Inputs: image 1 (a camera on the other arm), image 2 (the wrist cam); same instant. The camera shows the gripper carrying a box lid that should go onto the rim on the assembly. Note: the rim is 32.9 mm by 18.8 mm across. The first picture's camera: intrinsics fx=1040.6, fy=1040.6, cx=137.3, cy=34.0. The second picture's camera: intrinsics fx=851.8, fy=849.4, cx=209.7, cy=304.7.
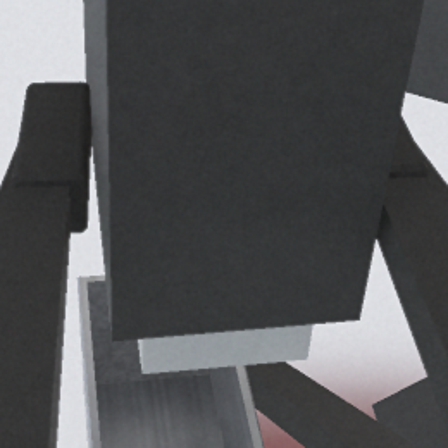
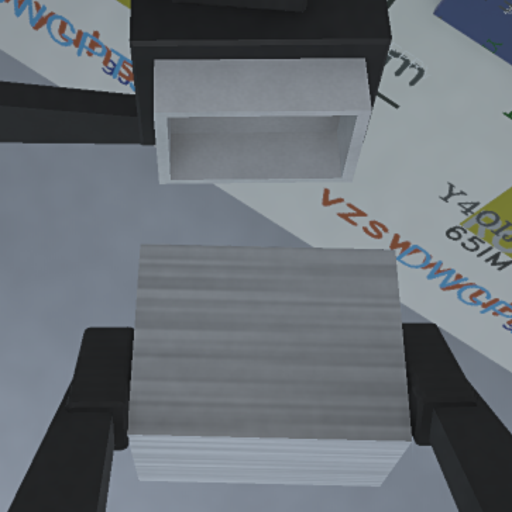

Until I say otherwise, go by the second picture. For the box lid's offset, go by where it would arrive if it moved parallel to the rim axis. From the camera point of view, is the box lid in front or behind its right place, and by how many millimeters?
Behind, 4 mm
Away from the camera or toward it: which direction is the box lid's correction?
Toward the camera.
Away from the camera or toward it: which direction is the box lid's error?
Away from the camera.
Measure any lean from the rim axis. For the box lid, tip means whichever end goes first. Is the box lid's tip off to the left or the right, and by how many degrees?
The right, 2°
